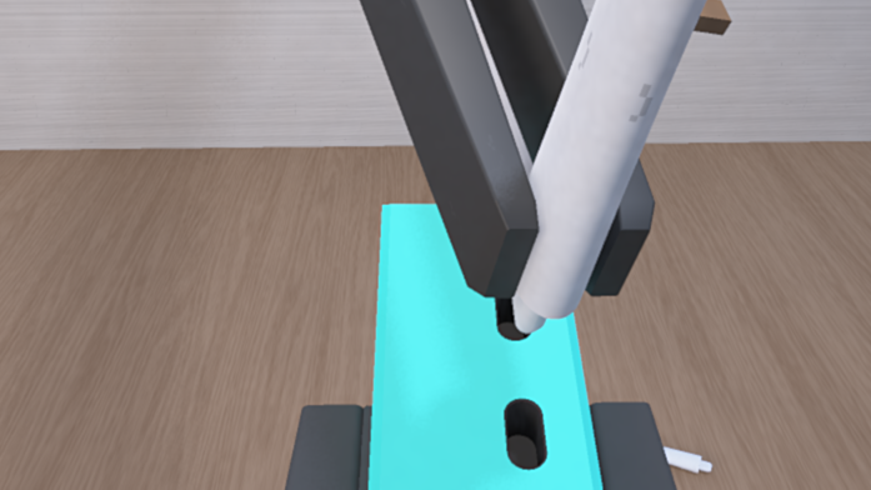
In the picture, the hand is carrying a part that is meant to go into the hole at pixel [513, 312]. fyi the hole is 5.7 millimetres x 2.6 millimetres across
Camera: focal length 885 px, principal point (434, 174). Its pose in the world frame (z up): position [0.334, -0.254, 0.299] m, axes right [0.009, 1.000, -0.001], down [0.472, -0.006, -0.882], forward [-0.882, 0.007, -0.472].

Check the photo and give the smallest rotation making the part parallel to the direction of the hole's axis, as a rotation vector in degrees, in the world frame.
[10, -1, -2]

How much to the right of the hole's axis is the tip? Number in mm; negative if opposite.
0.8

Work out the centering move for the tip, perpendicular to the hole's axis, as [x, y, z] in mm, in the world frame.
[-8.6, 0.5, 2.0]

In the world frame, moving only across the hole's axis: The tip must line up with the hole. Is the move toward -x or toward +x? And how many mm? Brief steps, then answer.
Move to the right ≈ -0.8 mm, along [0.15, 0.99, -0.04]
Move further from the camera ≈ 8.8 mm, along [-0.96, 0.15, 0.23]
x: -0.8 × 0.15 + 8.8 × -0.96 = -8.6 mm
Final answer: -x, 8.6 mm

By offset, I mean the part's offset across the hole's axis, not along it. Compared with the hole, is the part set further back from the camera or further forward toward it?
Further forward

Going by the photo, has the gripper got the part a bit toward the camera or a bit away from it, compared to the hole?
A bit toward the camera, 8.8 mm.

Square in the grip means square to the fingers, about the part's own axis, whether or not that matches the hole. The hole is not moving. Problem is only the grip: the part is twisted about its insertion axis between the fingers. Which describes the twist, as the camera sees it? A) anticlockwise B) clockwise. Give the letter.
B

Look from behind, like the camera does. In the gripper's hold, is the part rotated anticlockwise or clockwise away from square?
It's rotated clockwise by 9 degrees.

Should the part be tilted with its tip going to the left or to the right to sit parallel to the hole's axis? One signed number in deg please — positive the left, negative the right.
-11

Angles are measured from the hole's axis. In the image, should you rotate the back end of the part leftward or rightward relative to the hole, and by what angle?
Leftward, 11°
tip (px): (524, 310)
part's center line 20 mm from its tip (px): (619, 73)
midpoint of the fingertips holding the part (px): (566, 264)
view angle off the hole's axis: 40 degrees
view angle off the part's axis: 43 degrees
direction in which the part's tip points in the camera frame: [-0.19, 0.73, 0.66]
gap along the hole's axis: 10.8 mm
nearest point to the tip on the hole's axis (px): (521, 219)
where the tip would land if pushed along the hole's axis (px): (515, 402)
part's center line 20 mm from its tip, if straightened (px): (550, 66)
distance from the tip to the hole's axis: 8.9 mm
